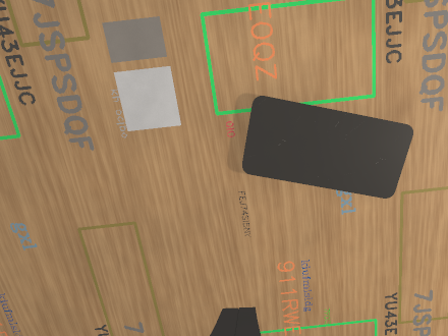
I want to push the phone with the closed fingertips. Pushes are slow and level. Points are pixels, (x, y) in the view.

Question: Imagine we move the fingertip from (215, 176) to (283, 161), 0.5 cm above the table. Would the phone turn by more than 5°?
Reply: No
